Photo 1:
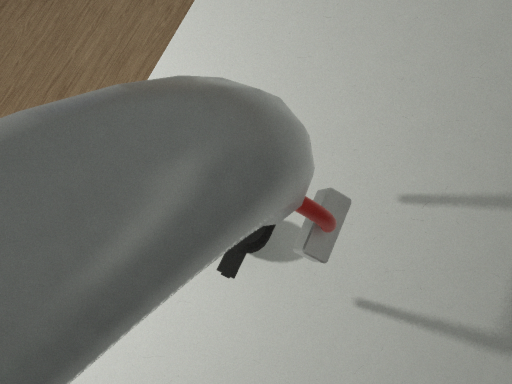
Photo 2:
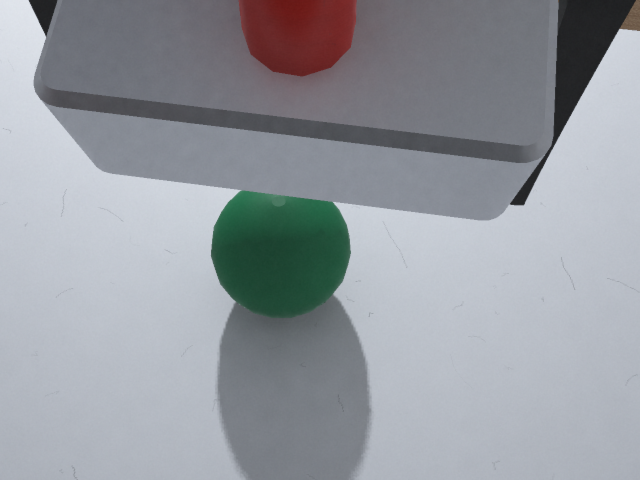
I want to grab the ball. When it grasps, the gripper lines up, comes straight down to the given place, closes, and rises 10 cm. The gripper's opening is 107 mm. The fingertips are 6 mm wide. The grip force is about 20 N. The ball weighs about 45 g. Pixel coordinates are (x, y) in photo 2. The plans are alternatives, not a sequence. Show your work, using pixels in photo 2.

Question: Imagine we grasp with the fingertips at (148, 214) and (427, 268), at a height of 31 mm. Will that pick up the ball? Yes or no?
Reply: Way in: clear.
The fingers overlap it by 21 mm from their tips.
Width at the pads: 50 mm
Once gripped, the pads press on it about 10° from head-on.
Weight: about 45 g
Center of mass: (281, 248), 0 mm horizontally from the middle of where it's gripped
The pads can hold that.
Answer: Yes

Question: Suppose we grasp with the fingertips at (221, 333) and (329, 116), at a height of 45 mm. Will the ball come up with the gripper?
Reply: Way in: clear.
The fingers overlap it by 7 mm from their tips.
They meet a corner or a slope.
That's too steep for friction to hold.
Answer: No.
